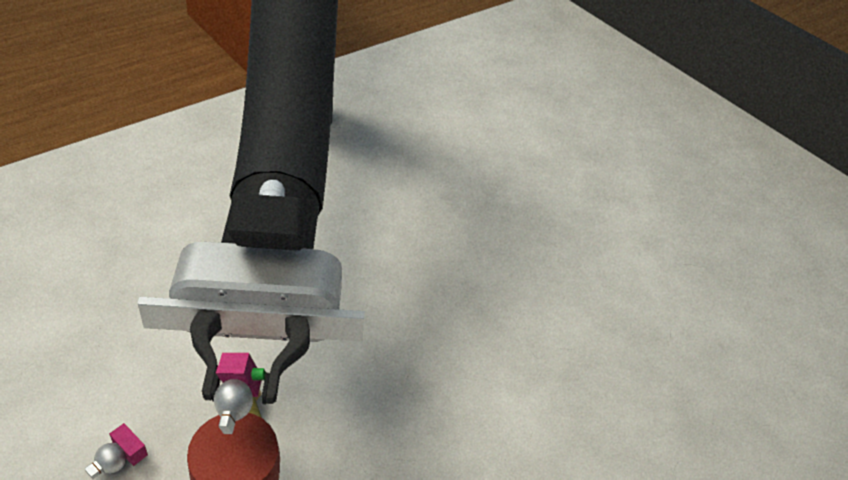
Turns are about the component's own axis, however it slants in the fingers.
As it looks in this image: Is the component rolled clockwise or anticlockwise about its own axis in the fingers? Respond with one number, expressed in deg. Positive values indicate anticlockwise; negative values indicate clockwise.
13.5
